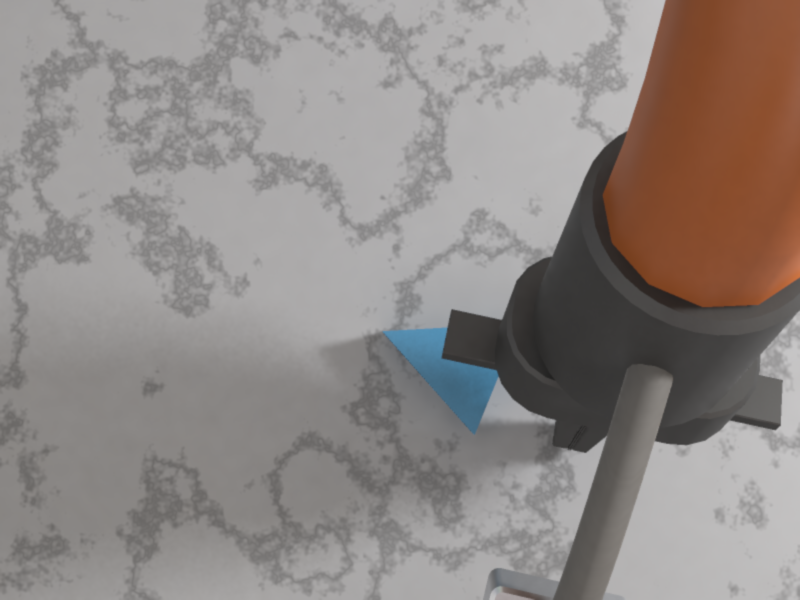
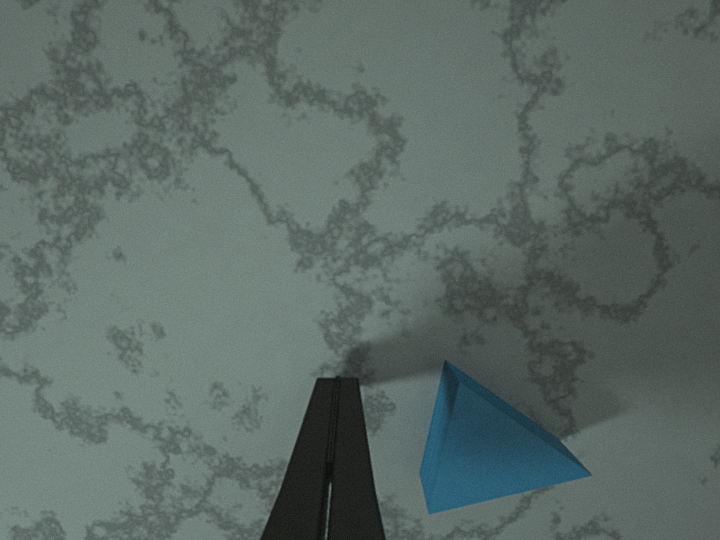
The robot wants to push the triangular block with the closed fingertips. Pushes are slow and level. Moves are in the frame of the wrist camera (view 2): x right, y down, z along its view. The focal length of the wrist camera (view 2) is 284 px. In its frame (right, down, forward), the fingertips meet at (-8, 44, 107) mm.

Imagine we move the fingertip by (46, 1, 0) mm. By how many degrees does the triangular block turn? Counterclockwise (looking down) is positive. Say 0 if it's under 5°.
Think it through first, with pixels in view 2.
The push goes from (338, 386) to (460, 390).
In view 2, it goes mostly right.
The center of mass is at (483, 440). Projected to the push's height, it's at (480, 435).
The push's line passes above the center of mass.
Pushing right, above the center of mass, turns it clockwise.
Answer: -21
